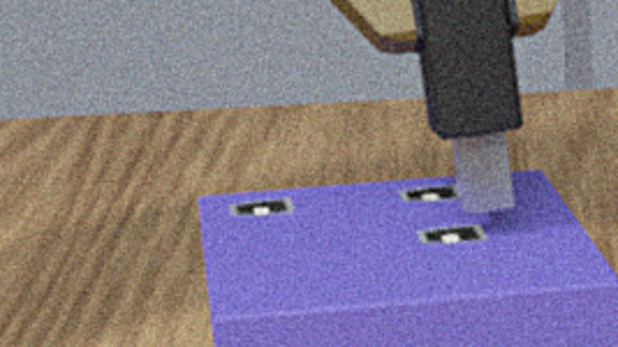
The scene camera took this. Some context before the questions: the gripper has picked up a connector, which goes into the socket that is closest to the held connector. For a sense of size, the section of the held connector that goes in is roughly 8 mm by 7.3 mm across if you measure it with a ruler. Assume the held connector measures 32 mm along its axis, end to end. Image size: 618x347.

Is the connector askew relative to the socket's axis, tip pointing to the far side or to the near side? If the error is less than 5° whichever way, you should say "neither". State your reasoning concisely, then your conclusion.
Tip at [486, 207]
30 mm back along its center line: [459, 7]
If it were straight, that would be at [473, 7]
The difference has a component of 1.5 px to the far side
At about 1.09 px/mm, that's 1.5 / 1.09 = 1.4 mm
Its rear end leans asin(1.4 / 30) = 3° that way, so its tip points to the near side
Answer: neither
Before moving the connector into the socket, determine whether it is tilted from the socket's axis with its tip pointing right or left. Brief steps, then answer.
Tip at [486, 207]
30 mm back along its center line: [459, 7]
If it were straight, that would be at [473, 7]
The difference has a component of 14.1 px left
At about 6.83 px/mm, that's 14.1 / 6.83 = 2.1 mm
Its rear end leans asin(2.1 / 30) = 4° that way, so its tip points right
Answer: Right
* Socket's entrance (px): [451, 234]
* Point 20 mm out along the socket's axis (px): [442, 103]
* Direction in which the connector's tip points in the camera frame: [0.11, 0.94, 0.32]
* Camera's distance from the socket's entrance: 38.1 cm
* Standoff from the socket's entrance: 3.8 mm
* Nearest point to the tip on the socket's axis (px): [449, 210]
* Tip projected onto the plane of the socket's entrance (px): [488, 232]
